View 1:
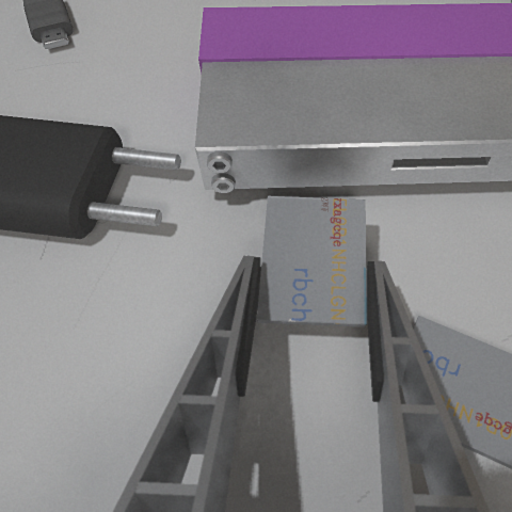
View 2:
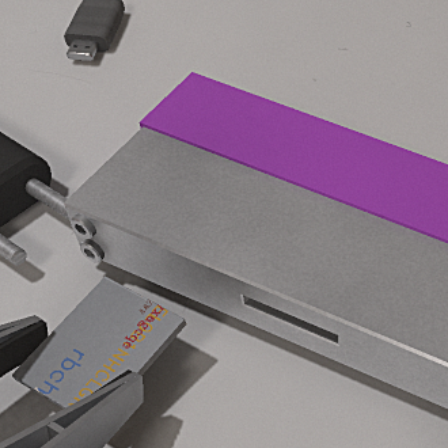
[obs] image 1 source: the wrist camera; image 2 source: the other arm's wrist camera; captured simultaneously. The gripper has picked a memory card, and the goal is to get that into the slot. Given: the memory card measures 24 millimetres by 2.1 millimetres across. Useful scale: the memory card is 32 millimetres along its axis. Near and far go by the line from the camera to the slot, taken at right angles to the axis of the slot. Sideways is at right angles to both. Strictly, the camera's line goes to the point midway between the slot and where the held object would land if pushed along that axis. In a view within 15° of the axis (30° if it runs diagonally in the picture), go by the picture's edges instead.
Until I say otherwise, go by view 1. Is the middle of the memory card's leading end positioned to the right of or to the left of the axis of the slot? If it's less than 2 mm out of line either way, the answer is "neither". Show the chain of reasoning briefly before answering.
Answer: Leading end at [316, 199], slot at [441, 163]
Gap along the axis ≈ 9.9 mm
Pushed straight in, it lands at [314, 168]
Its miss has a component of 126.8 px to the left
Scale that way ≈ 3.93 px/mm
Offset = 126.8 / 3.93 = 32.3 mm
So: Left
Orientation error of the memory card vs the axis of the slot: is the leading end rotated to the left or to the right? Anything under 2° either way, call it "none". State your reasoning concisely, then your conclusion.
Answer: Leading end at [316, 199]
30 mm back along its center line: [311, 315]
If it were straight, that would be at [324, 309]
The difference has a component of 14.9 px to the left
At about 4.51 px/mm, that's 14.9 / 4.51 = 3.3 mm
Its tail end leans asin(3.3 / 30) = 6° that way, so its leading end points to the right
So: Right
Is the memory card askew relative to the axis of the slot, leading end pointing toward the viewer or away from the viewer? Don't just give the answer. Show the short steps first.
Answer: If it were straight, the memory card would be seen about 52° from end-on
It's seen about 58° from end-on
Its tail end leans 58 - 52 = 6° away from the viewer, so its leading end points toward the viewer
So: Toward
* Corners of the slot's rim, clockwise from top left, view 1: [394, 160], [491, 157], [487, 166], [392, 168]
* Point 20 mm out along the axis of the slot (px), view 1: [457, 226]
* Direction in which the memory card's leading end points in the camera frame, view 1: [0.04, -0.89, 0.45]
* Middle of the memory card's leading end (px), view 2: [145, 299]
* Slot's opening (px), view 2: [289, 320]
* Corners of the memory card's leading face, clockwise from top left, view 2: [105, 275], [184, 318], [187, 323], [108, 281]
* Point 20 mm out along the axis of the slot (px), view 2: [241, 381]
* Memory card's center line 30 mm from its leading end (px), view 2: [59, 394]
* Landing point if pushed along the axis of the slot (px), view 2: [170, 271]
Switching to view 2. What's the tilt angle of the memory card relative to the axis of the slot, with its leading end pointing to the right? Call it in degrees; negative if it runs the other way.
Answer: 1
